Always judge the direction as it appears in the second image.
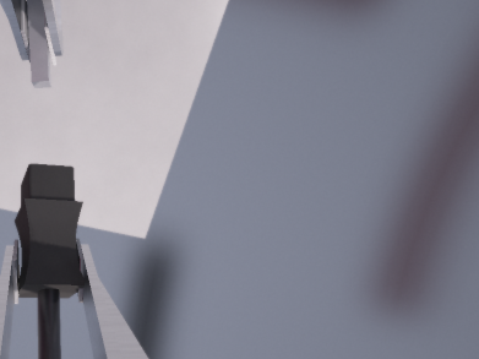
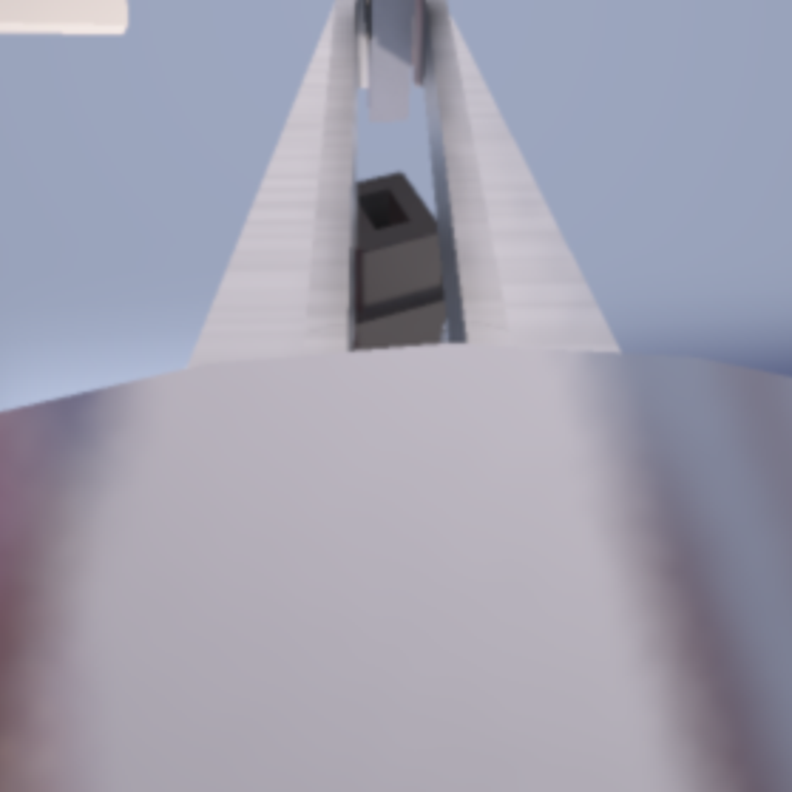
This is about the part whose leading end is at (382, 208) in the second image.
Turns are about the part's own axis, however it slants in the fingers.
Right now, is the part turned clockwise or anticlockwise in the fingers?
anticlockwise
